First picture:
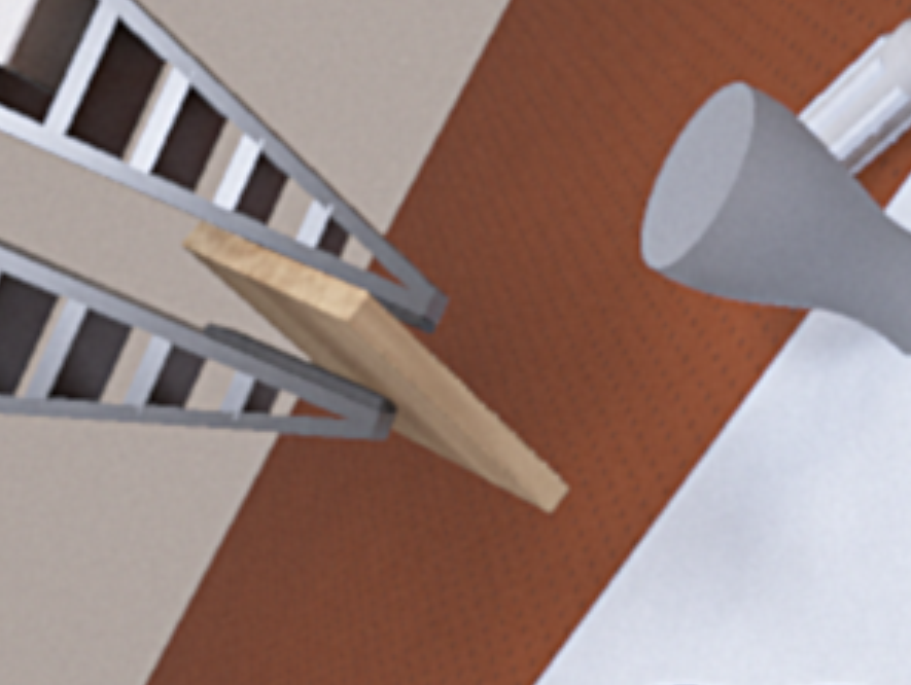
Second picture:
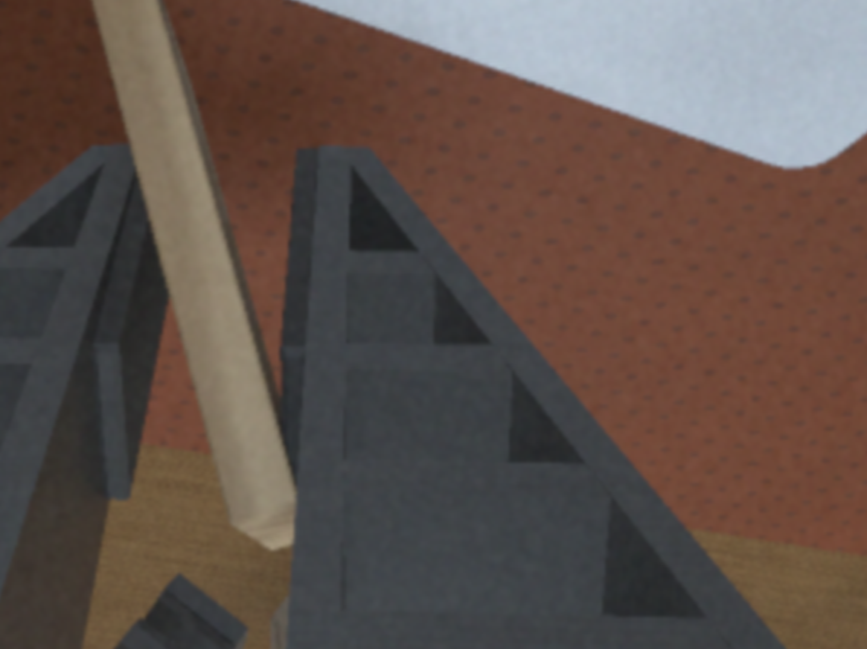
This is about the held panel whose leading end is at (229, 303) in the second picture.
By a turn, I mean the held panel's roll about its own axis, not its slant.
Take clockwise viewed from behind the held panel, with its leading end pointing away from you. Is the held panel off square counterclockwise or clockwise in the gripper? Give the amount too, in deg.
18° counterclockwise

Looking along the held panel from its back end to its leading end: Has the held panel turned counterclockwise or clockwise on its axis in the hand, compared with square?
counterclockwise

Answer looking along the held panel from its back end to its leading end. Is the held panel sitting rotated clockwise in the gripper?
no

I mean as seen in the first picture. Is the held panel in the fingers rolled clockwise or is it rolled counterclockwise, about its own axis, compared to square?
clockwise
